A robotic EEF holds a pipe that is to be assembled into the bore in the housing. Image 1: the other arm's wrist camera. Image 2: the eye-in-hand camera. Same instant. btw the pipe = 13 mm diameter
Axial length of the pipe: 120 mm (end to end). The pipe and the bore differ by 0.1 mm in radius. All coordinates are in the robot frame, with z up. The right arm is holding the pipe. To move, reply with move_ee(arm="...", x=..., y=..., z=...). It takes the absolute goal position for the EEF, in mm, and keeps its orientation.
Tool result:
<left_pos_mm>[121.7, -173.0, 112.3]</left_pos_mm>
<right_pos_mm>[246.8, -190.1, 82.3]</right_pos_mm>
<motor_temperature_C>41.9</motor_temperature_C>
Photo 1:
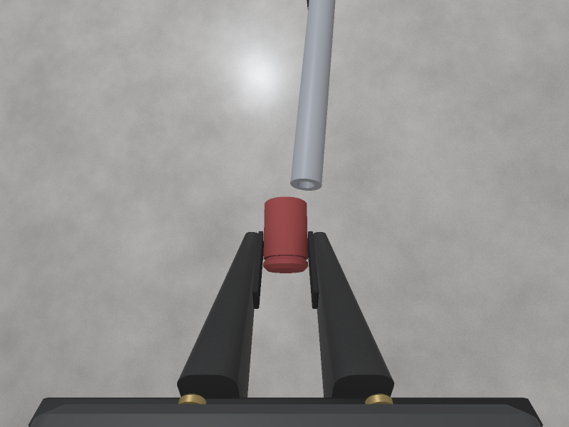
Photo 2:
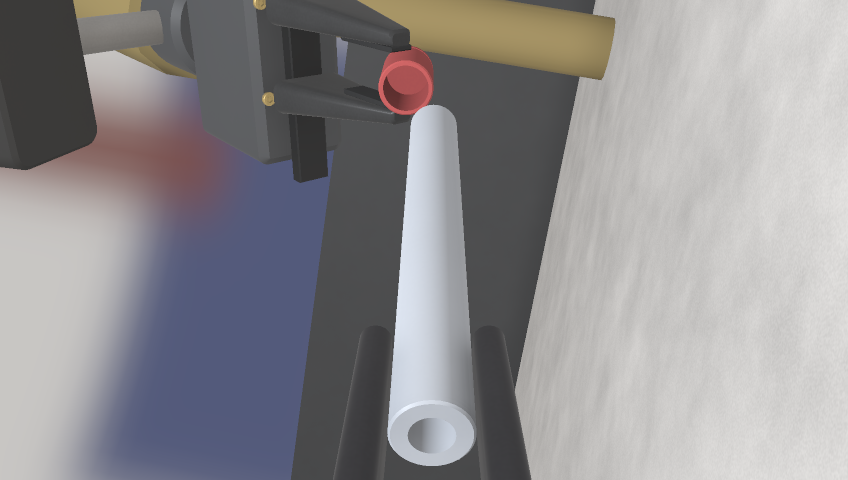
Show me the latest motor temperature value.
41.9 C

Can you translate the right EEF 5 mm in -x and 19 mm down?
move_ee(arm="right", x=241.8, y=-190.1, z=63.3)
